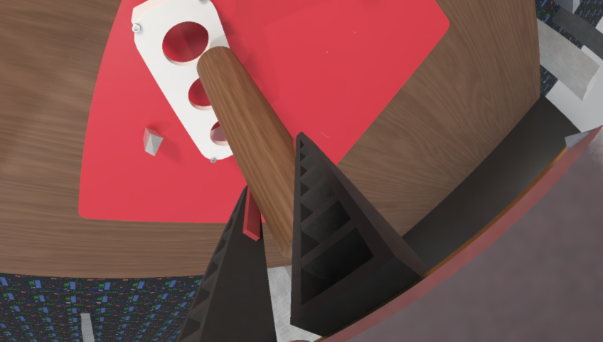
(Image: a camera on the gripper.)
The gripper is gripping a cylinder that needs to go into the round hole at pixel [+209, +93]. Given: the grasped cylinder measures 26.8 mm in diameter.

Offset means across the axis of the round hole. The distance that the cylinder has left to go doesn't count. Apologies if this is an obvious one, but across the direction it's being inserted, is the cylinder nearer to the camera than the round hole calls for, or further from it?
nearer
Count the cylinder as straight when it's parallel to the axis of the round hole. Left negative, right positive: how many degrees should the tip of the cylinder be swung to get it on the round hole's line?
2°
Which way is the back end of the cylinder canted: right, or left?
It's canted right.
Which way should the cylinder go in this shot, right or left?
It should go left.
